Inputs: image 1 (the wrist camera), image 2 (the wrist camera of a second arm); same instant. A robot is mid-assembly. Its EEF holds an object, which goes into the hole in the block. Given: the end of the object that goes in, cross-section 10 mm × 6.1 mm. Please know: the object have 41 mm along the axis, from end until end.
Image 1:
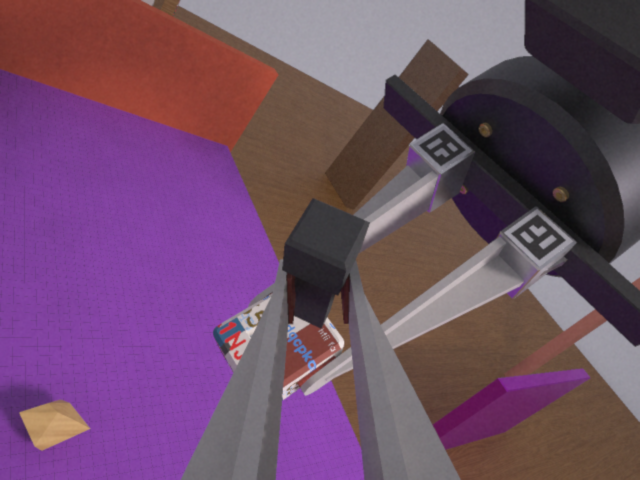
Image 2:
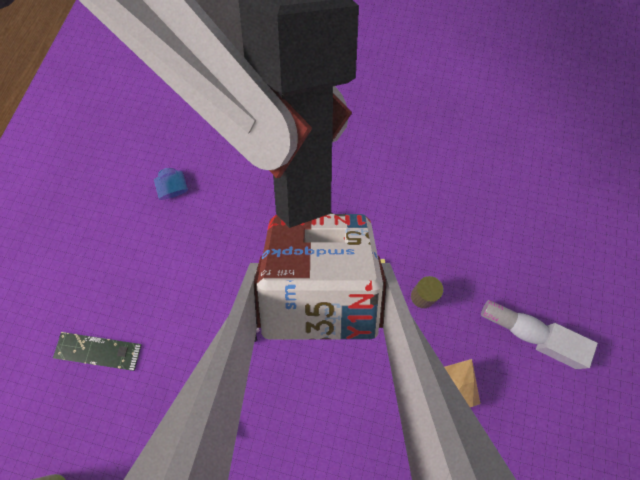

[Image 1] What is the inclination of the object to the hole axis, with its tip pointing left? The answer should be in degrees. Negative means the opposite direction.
5
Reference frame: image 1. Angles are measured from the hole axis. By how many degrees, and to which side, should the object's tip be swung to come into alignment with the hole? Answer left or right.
5 degrees, right
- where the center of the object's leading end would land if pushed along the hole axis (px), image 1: [308, 329]
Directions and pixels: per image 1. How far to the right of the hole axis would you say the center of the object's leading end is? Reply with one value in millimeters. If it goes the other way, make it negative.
14
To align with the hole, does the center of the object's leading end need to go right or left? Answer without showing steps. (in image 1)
left
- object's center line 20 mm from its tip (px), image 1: [317, 278]
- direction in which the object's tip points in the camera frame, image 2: [0.00, 0.80, 0.60]
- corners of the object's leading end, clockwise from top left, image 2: [275, 213], [316, 200], [331, 213], [289, 228]
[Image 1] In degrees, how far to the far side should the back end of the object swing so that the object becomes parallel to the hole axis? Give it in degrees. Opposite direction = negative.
-2
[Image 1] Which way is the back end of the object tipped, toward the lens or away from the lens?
Away from the lens
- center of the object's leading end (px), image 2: [303, 213]
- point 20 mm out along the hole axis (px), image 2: [325, 160]
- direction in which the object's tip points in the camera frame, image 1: [-0.12, 0.56, 0.82]
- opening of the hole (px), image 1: [264, 339]
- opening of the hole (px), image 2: [325, 234]
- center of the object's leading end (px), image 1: [309, 312]
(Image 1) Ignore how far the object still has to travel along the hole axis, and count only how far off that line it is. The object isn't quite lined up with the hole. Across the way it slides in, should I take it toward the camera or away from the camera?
toward
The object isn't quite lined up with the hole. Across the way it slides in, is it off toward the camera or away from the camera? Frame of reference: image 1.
away
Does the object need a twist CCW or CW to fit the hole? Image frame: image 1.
It needs a 31° twist CW.
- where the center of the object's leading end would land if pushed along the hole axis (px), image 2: [304, 264]
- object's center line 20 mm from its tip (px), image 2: [300, 123]
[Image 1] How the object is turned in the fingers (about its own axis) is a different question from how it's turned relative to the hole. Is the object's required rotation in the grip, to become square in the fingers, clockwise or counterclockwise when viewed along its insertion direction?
Counterclockwise
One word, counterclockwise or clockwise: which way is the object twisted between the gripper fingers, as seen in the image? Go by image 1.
clockwise
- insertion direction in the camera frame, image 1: [-0.04, 0.52, 0.85]
